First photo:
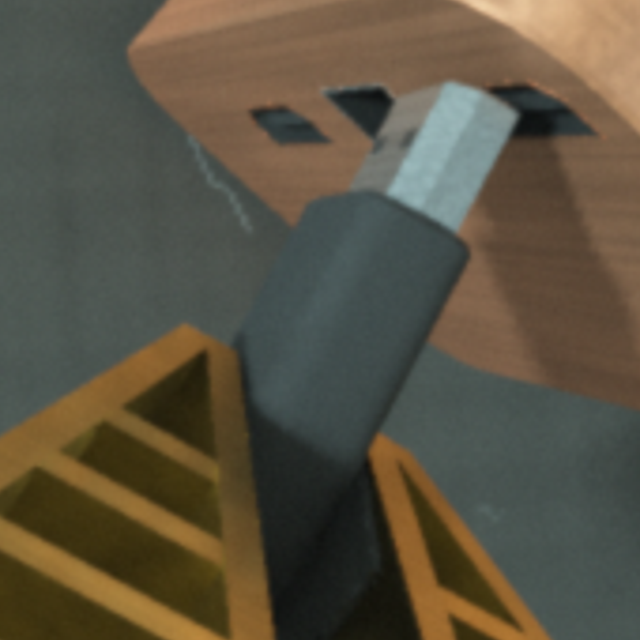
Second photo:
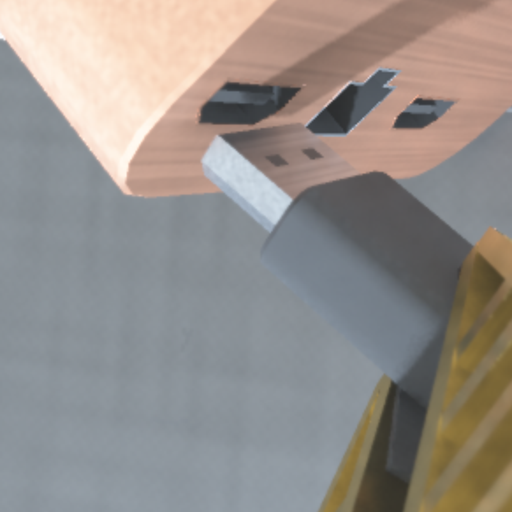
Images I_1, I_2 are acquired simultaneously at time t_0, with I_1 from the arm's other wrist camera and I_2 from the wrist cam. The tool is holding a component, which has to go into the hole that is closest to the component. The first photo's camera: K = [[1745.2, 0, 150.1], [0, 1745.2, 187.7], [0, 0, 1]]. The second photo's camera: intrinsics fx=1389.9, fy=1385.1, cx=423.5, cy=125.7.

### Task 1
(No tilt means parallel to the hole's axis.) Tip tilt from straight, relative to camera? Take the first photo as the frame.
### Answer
3.1° toward the camera.

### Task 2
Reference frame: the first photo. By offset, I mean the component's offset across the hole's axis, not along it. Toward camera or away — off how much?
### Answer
1 mm away from the camera.

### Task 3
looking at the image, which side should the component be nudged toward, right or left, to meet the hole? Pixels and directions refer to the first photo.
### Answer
right

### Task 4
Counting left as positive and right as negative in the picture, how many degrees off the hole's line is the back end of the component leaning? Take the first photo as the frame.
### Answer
-10.2°

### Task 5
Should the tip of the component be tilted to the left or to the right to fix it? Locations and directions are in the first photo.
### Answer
The tip should be tilted to the right.

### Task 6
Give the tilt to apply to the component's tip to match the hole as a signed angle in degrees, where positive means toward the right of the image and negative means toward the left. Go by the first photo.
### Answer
+10.2°
